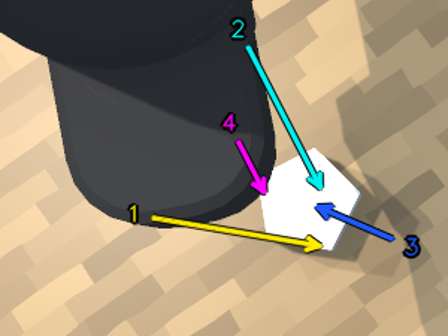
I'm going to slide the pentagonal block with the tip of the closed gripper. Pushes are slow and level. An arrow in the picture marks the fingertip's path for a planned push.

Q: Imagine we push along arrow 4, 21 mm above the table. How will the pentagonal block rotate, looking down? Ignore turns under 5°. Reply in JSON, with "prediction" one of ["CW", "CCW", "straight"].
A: {"prediction": "CCW"}
